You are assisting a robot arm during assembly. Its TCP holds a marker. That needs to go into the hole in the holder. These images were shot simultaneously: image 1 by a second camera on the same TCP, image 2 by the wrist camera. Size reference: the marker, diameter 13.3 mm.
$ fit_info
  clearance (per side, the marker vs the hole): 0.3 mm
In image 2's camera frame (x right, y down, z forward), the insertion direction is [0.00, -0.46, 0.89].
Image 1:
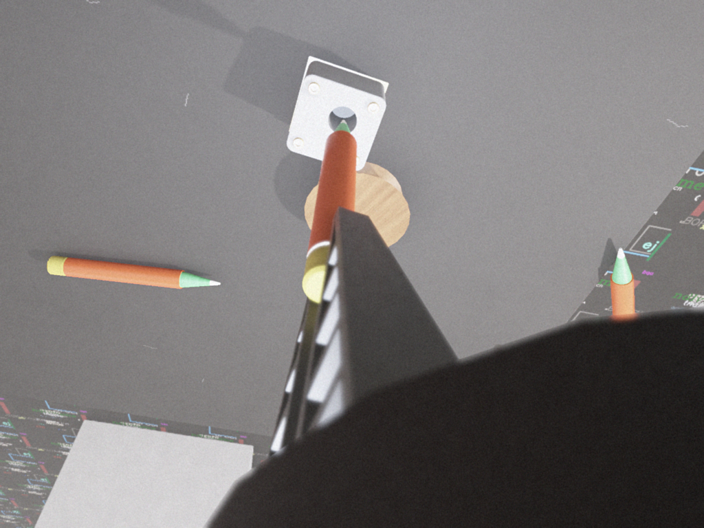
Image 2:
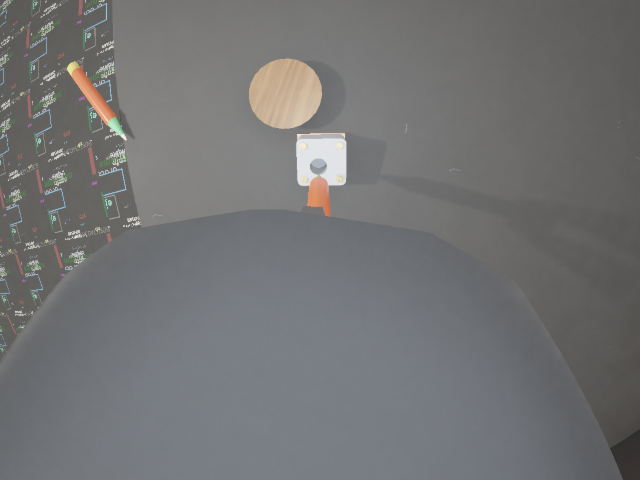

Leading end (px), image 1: [343, 121]
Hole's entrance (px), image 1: [342, 120]
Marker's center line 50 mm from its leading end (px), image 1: [338, 170]
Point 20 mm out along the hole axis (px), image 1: [340, 137]
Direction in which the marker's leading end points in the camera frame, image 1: [0.02, -0.59, 0.81]
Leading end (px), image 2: [318, 175]
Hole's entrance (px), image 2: [318, 166]
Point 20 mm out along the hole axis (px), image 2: [318, 173]
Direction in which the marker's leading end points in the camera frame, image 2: [0.00, -0.46, 0.89]
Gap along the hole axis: 11 mm
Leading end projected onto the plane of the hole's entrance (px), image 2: [318, 171]
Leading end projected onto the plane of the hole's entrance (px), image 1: [344, 112]

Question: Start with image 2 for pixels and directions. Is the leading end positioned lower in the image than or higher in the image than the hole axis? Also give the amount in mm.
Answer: Lower, 4 mm

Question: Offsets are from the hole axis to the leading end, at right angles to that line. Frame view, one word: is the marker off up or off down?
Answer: down

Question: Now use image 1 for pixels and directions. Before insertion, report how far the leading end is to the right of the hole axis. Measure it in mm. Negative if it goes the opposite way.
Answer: 1
